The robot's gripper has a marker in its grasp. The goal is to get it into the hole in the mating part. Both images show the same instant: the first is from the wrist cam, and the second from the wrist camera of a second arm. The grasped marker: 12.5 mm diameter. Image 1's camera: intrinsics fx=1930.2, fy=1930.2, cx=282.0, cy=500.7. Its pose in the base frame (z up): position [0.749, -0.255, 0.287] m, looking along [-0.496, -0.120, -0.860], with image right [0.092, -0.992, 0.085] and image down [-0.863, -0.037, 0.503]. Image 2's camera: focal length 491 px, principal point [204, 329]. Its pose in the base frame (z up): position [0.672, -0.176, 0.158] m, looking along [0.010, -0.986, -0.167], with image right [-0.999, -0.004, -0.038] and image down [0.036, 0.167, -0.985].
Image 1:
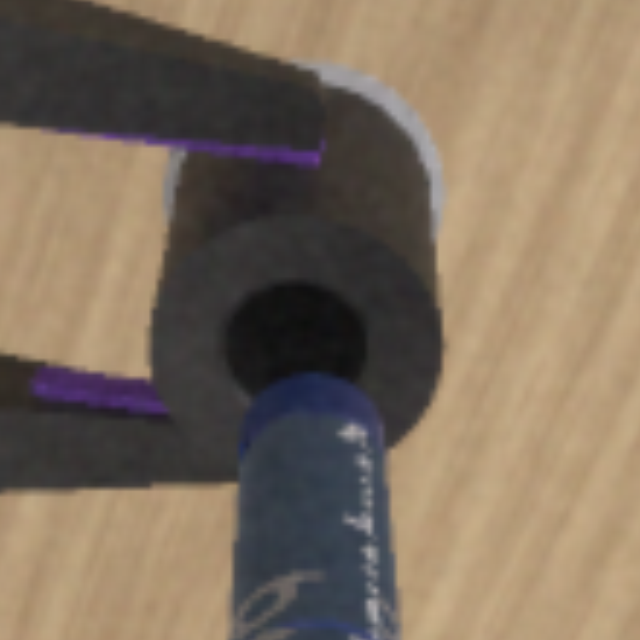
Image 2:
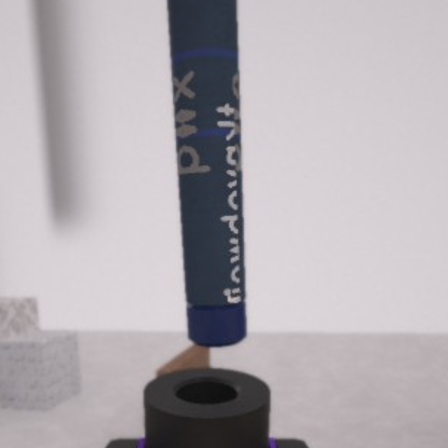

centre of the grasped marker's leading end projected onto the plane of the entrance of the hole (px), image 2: [217, 386]
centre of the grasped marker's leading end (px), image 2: [217, 340]
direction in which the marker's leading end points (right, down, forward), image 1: [0.01, -0.49, 0.87]
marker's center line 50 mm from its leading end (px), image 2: [205, 81]
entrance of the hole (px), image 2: [207, 389]
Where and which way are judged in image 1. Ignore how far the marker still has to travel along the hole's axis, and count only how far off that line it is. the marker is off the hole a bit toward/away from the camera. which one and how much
away, 2 mm
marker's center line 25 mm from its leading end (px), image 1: [314, 582]
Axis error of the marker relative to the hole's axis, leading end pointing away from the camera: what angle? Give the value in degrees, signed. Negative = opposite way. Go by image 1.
3
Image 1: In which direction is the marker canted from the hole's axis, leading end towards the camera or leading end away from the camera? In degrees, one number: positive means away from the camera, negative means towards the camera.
3
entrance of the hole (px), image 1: [295, 352]
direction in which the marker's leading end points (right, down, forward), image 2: [0.05, 0.96, 0.26]
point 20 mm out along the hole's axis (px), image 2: [207, 298]
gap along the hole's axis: 11 mm
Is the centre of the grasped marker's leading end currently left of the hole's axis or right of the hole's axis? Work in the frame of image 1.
right
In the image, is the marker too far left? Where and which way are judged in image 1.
No
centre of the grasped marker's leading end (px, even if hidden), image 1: [312, 433]
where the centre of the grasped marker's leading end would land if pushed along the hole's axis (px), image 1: [314, 376]
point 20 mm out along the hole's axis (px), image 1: [289, 464]
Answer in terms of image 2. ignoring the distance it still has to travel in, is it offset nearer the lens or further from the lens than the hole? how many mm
further from the lens, 2 mm
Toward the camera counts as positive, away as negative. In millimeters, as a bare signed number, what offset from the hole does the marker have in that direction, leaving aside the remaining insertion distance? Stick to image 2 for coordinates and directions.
-2
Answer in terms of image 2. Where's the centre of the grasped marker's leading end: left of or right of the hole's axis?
right
